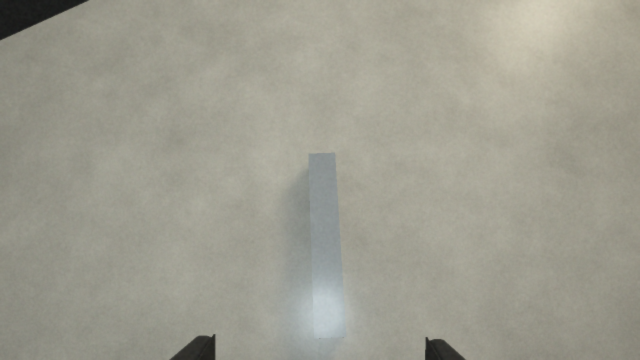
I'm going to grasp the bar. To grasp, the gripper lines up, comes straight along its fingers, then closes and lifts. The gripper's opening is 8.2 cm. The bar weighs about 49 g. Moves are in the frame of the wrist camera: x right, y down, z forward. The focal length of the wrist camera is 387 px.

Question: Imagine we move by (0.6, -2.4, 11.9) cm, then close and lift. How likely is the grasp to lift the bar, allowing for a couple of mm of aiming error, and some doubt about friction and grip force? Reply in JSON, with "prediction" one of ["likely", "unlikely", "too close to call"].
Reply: {"prediction": "too close to call"}

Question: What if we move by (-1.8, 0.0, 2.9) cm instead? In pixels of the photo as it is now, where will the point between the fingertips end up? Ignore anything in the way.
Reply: (281, 323)
